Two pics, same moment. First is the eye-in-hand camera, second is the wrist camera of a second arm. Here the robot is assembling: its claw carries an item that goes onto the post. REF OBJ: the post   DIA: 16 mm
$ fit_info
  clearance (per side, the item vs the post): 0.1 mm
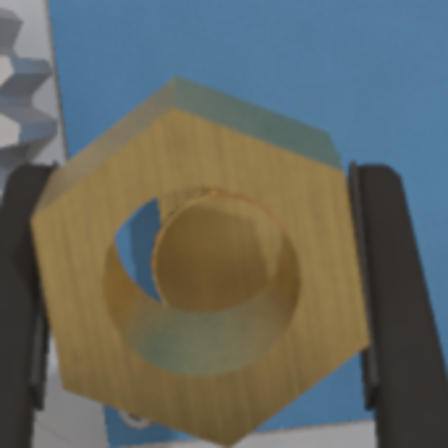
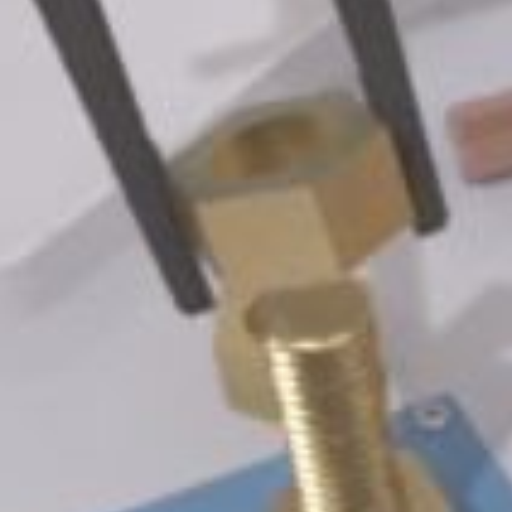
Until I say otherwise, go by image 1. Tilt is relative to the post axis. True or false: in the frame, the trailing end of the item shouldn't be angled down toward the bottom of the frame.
True

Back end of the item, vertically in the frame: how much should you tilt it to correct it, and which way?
12°, up

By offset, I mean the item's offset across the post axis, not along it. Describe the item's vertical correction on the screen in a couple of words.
Move it down

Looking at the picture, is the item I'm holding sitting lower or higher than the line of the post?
higher

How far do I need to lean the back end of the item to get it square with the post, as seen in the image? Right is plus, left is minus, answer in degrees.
-7°

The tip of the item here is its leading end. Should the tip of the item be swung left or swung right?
It should be swung right.
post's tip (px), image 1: (223,266)
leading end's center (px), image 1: (201,229)
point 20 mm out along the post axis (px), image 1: (200,298)
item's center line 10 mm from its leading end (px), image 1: (201,267)
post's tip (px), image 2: (314,308)
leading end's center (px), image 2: (306,237)
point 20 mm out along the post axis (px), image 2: (291,191)
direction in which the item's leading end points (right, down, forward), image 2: [0.20, 0.78, 0.59]
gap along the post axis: 16.7 mm
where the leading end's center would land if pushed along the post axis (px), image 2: (325,334)
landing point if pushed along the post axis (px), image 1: (221,211)

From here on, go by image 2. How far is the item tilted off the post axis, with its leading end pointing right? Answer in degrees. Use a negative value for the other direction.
8

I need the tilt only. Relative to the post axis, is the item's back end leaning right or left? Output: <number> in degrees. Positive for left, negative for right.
8
